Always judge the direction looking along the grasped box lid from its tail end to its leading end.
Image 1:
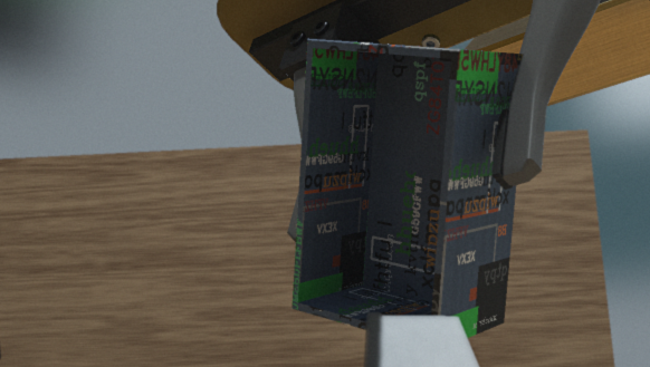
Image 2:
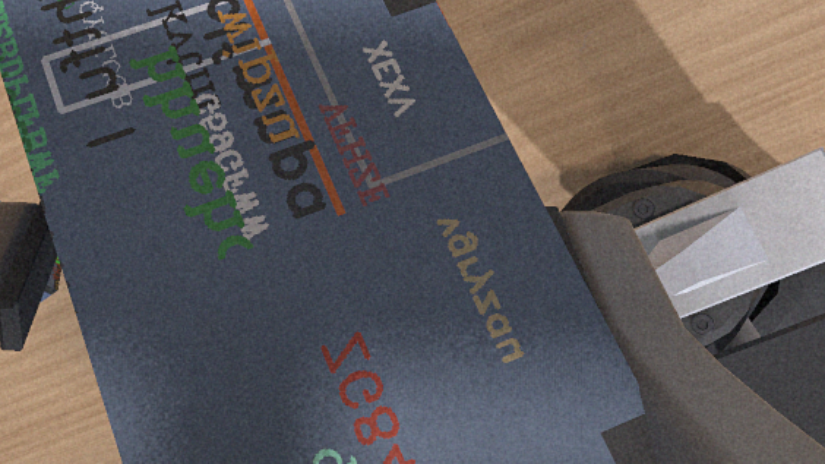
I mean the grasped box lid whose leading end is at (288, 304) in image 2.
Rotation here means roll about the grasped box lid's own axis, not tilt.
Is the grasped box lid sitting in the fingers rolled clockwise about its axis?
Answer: no

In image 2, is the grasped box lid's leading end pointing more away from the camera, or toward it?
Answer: away
